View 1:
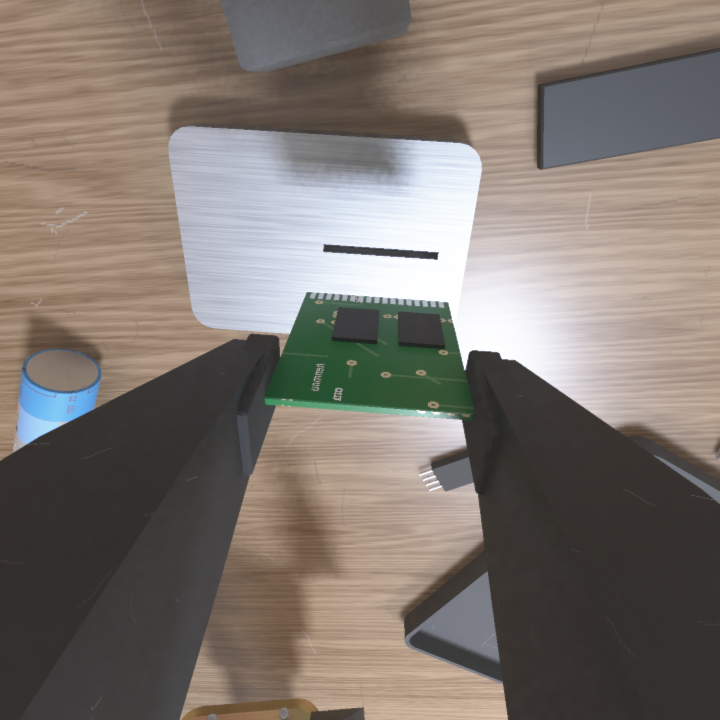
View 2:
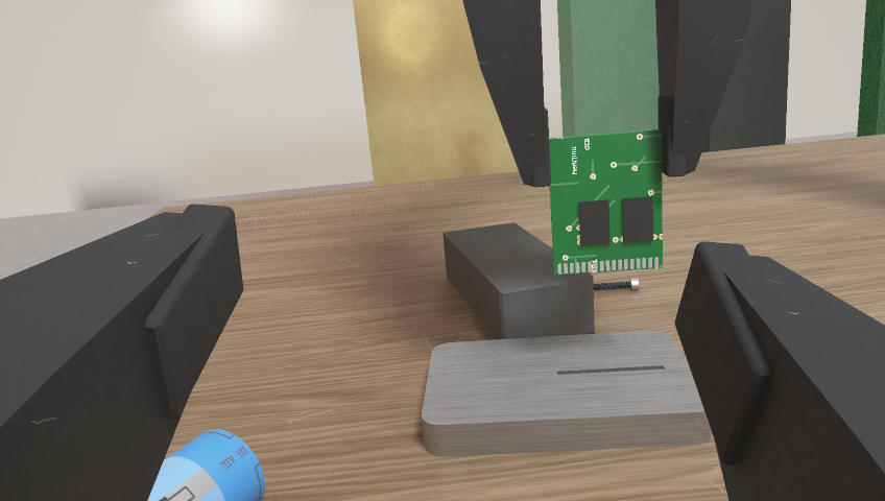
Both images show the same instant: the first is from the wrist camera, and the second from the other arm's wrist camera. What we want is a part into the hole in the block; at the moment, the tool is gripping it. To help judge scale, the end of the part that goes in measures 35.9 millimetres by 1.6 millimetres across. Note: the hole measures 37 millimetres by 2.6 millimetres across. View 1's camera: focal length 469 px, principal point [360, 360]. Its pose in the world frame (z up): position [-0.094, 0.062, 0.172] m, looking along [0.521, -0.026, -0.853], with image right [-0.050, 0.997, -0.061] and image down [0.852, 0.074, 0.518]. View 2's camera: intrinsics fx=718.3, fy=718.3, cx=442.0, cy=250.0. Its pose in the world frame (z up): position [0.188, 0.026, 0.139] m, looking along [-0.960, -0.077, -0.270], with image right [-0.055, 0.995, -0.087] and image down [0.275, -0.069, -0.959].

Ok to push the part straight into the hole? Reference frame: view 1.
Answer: Yes. It's lined up and straight, so slide it straight in.
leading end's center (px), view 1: [377, 299]
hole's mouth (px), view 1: [380, 252]
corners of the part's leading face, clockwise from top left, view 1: [306, 291], [448, 301], [447, 307], [306, 297]
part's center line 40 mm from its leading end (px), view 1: [370, 389]
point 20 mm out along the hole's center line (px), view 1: [378, 274]
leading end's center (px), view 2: [607, 271]
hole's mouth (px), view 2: [610, 370]
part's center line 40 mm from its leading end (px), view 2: [604, 152]
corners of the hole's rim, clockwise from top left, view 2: [556, 371], [663, 365], [664, 368], [557, 374]
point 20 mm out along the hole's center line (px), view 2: [608, 316]
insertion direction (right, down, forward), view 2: [0.09, 0.96, 0.27]
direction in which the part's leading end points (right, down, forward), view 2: [0.09, 0.96, 0.27]
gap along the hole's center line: 36.6 mm
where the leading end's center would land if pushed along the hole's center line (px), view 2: [610, 370]
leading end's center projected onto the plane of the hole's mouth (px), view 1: [380, 252]
